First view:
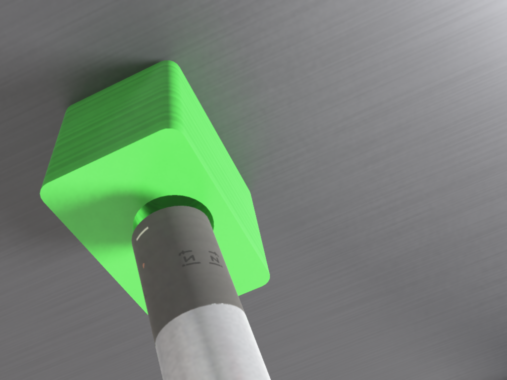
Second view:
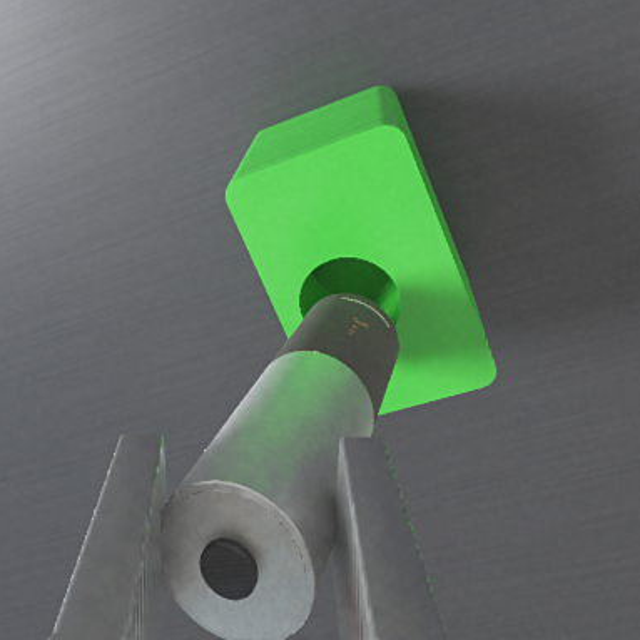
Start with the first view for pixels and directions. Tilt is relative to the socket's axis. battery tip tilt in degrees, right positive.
-12
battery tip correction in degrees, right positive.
12
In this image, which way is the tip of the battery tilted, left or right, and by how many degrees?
Left, 12 degrees
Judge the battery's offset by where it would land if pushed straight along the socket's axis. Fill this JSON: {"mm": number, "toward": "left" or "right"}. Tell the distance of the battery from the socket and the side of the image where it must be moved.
{"mm": 1, "toward": "right"}
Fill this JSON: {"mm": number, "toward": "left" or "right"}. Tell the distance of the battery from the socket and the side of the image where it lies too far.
{"mm": 1, "toward": "left"}
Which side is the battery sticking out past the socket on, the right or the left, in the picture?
left
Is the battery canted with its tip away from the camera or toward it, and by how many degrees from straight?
Tip toward the camera, 7°
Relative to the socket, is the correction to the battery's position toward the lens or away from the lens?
Away from the lens
